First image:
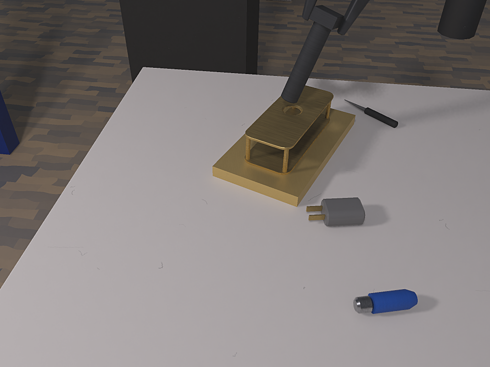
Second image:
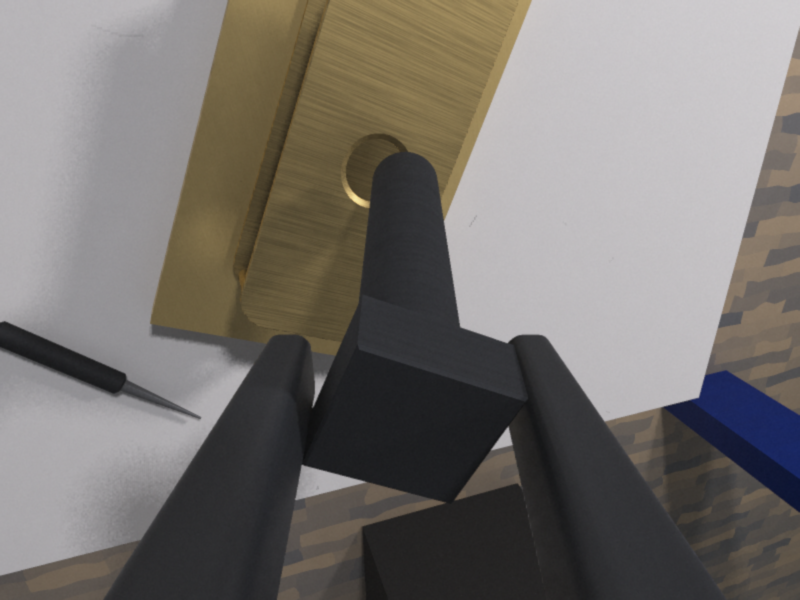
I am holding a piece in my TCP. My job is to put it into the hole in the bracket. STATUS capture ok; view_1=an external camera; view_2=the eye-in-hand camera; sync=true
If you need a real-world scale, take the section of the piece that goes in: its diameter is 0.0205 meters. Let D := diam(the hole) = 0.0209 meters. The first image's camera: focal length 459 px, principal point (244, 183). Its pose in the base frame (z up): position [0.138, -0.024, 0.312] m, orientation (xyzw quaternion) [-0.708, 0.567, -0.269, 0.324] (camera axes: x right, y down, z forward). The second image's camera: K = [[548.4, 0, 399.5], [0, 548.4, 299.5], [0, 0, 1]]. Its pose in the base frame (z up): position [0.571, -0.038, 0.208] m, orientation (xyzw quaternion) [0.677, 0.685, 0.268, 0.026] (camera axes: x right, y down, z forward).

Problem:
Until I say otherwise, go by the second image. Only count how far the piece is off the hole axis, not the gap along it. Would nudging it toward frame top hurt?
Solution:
No
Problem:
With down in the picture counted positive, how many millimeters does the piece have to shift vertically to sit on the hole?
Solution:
-1 mm
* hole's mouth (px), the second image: (377, 172)
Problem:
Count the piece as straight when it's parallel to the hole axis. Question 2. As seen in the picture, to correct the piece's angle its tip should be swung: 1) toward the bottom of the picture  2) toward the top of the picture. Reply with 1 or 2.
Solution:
1
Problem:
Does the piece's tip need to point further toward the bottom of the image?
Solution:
Yes
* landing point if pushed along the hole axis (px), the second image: (392, 174)
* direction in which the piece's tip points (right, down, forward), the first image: [-0.35, 0.78, 0.52]
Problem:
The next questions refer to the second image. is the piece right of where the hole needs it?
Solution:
yes
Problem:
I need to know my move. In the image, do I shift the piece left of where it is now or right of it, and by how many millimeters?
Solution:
Left of it, 5 mm
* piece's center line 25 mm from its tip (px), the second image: (405, 216)
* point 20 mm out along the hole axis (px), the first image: (293, 94)
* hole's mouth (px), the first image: (292, 109)
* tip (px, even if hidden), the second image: (404, 182)
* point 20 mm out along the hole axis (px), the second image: (396, 185)
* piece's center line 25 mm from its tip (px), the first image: (297, 79)
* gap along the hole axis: 13 mm
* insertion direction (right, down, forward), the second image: [-0.33, -0.40, 0.85]
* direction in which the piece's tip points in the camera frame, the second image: [0.00, -0.55, 0.83]
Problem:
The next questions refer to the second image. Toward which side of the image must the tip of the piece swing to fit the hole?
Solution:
Left
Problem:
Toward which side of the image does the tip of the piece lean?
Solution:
Right
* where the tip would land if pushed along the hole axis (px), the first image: (287, 108)
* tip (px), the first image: (288, 99)
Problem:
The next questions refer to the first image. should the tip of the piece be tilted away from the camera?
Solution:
yes
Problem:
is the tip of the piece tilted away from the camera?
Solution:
no
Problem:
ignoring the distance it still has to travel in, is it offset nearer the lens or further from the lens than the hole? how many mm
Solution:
further from the lens, 1 mm
